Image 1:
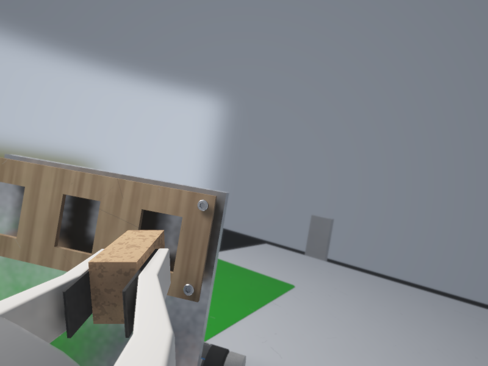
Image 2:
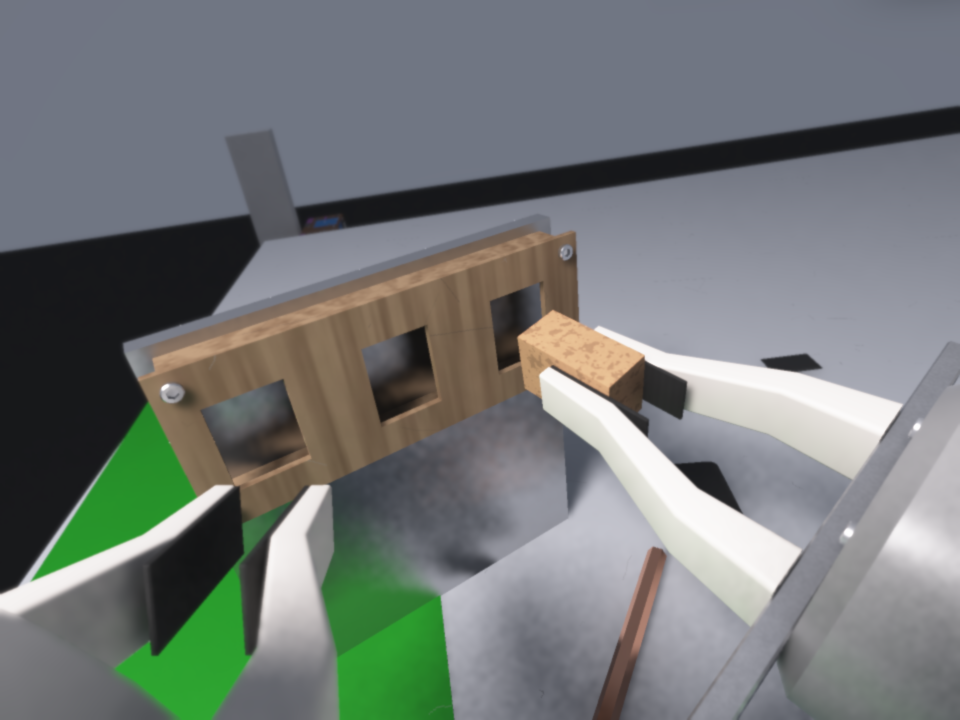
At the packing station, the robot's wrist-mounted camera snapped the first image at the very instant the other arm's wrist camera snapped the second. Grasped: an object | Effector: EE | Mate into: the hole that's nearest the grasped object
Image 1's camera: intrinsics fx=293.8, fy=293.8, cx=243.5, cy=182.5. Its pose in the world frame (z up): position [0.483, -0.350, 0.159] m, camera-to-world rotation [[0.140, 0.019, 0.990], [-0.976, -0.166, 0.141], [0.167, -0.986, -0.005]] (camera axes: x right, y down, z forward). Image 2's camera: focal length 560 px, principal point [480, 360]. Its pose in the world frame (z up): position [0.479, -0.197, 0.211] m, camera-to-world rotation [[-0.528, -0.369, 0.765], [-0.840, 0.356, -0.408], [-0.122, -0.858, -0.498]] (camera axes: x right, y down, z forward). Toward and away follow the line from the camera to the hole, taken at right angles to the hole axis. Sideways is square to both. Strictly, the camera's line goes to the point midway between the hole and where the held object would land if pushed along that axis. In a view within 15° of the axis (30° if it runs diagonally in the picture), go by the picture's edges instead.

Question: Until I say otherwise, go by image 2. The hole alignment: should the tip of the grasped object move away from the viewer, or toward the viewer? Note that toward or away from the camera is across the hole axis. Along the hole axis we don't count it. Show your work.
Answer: Image 2: tip at [538, 349], hole at [520, 328]
Image 1: tip at [147, 254], hole at [157, 240]
Let g be the gap along the axis, d the offset away from image 2's camera, and s the offset downward in image 2
s ≈ 3.3 mm
In image 2 it looks 8.7 mm out along the axis: 0.67 g + 0.74 d - 0.01 s = 8.7
In image 1 it looks 4.0 mm across the axis (down is positive): 0.97 d + 0.24 s = 4.0
Solving: g = 9.4 mm, d = 3.3 mm
Answer: Toward
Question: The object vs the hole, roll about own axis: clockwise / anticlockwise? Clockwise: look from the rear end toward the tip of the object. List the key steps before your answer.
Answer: Across its tip, its midline runs from [521, 363] to [555, 336]
Matched to the hole, that would run from [520, 360] to [555, 339]
So it's rolled about 9° anticlockwise
Answer: Anticlockwise
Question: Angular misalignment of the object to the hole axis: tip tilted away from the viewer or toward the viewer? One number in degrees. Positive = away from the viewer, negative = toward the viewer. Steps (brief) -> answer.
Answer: If it were straight, the object would be seen about 45° from end-on
It's seen about 57° from end-on
Its rear end leans 57 - 45 = 12° away from the viewer, so its tip points toward the viewer
Answer: -12
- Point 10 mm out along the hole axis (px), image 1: [148, 244]
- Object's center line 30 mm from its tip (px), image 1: [121, 285]
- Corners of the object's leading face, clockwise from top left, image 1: [127, 230], [164, 230], [166, 277], [130, 277]
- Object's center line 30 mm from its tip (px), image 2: [611, 390]
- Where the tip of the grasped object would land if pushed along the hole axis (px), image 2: [522, 340]
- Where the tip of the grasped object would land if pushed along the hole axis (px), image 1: [155, 250]
